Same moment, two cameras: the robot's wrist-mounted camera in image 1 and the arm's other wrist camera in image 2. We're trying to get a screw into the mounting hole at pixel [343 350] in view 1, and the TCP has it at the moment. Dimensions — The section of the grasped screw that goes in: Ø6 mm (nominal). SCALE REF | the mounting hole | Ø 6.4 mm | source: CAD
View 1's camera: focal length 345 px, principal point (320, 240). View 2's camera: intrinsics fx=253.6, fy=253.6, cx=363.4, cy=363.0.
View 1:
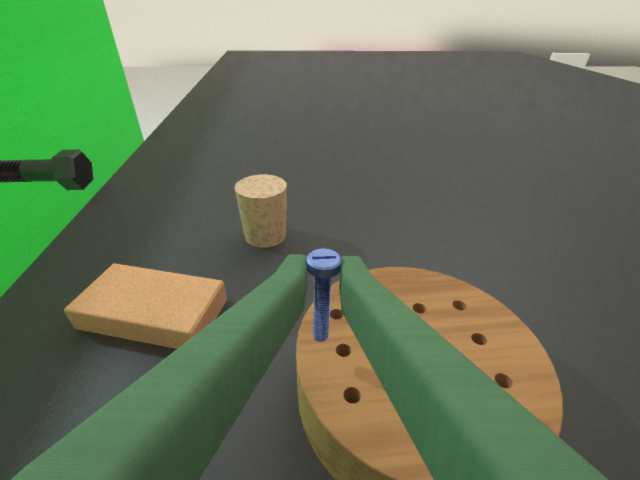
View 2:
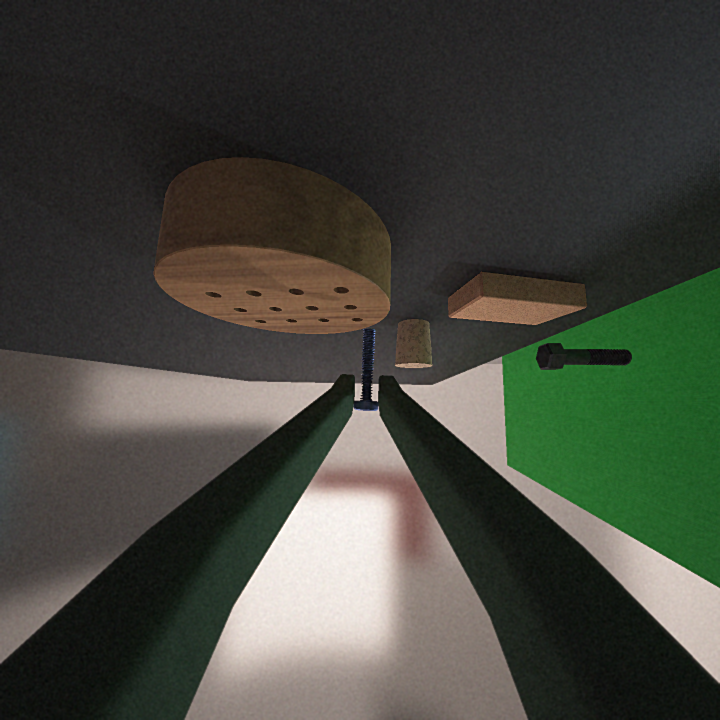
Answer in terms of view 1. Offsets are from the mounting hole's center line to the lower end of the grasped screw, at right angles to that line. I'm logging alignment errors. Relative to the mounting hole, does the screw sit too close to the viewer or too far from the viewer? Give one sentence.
It sits too close to the viewer.
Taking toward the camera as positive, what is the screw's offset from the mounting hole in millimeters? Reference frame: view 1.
3.1 mm
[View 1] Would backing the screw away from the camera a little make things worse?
No
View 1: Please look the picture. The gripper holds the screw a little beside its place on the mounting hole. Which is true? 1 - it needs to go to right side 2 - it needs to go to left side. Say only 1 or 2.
1
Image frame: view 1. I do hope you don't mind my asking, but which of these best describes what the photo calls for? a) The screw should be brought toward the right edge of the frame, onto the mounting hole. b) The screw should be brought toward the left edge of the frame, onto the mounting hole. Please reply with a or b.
a
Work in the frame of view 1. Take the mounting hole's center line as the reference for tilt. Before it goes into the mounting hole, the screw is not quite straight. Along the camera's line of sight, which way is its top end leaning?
Away from the camera
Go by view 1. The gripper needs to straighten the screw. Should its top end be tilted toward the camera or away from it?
toward
